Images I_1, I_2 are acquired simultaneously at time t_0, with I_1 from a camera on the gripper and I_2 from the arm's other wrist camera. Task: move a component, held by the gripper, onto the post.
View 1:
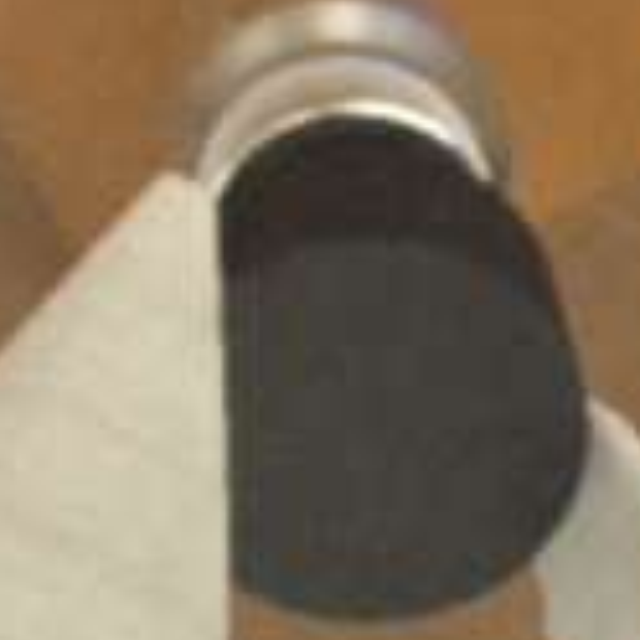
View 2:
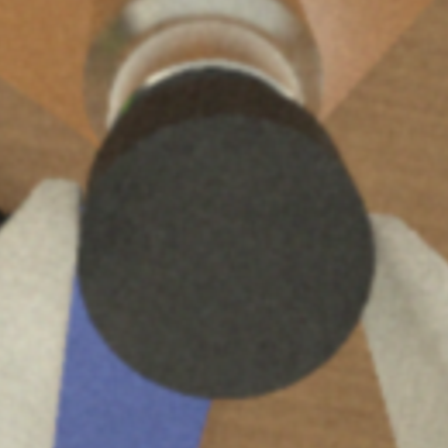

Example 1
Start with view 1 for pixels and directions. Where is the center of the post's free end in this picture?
(352, 255)

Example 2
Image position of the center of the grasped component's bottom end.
(360, 320)

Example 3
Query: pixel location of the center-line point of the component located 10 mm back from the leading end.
(363, 388)

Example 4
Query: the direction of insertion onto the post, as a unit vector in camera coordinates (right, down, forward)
[-0.03, -0.18, 0.98]

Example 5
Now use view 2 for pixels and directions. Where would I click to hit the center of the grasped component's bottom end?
(217, 204)

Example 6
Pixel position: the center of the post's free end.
(210, 159)

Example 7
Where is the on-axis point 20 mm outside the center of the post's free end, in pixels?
(218, 235)

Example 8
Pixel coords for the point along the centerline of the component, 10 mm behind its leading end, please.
(222, 236)

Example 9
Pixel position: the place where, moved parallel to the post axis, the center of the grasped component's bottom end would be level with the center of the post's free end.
(212, 156)

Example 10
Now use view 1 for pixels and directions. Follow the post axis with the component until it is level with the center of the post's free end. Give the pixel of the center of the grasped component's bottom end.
(348, 259)

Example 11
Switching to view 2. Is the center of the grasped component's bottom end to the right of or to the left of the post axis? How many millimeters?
0 mm

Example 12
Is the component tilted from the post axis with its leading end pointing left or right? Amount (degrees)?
0.8° left

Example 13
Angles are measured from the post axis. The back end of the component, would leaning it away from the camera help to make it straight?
Yes

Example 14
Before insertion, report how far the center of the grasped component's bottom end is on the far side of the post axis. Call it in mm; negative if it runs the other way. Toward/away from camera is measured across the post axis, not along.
0

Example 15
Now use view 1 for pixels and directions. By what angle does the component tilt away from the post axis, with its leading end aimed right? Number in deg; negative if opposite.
4.1
